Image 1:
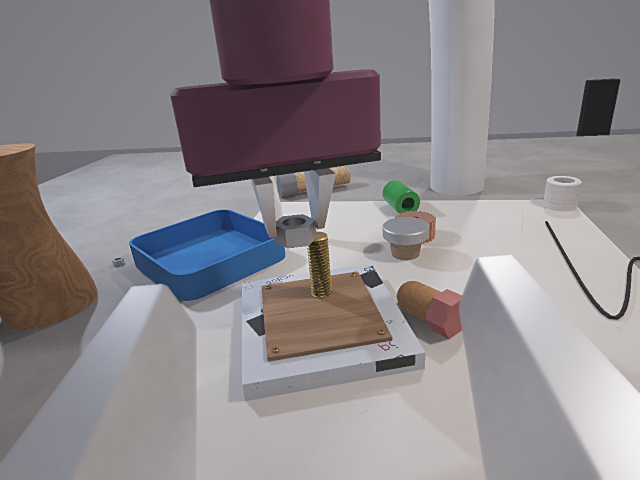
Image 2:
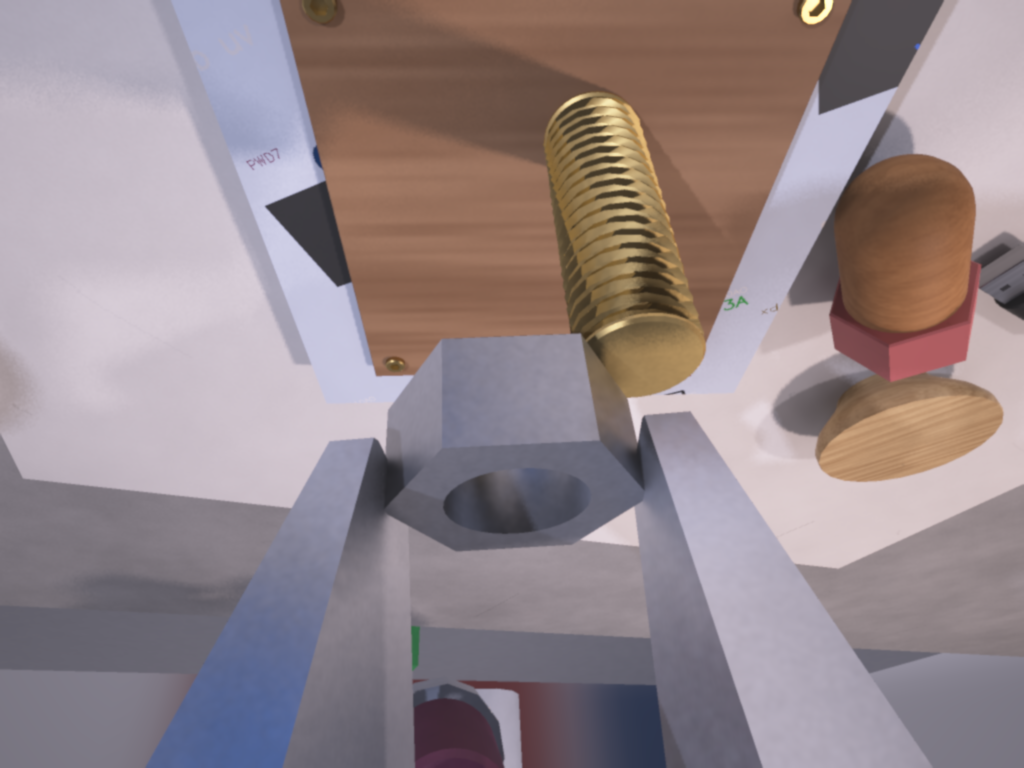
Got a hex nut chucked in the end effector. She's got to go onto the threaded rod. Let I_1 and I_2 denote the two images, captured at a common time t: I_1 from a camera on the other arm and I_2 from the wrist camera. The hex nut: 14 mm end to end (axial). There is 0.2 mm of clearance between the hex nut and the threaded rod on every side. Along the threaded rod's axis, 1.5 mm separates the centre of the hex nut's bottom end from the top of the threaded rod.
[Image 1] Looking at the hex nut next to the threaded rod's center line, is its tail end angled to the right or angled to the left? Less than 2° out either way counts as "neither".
neither
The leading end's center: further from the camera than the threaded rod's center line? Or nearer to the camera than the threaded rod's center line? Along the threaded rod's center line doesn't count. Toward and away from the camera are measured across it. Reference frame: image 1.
Nearer
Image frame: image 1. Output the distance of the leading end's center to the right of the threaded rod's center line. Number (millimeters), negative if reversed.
-15.0
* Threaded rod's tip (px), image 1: (316, 235)
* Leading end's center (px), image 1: (295, 239)
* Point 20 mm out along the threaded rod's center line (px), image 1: (314, 209)
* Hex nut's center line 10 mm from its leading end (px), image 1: (294, 226)
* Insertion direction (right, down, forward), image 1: [0.07, 0.91, 0.42]
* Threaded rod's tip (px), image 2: (640, 362)
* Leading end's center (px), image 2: (509, 402)
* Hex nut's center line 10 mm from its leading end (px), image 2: (515, 474)
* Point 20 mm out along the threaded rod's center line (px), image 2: (675, 520)
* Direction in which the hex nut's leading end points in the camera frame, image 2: [-0.07, -0.80, 0.59]
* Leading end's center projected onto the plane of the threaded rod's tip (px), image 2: (508, 392)
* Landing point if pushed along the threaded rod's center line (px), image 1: (296, 241)
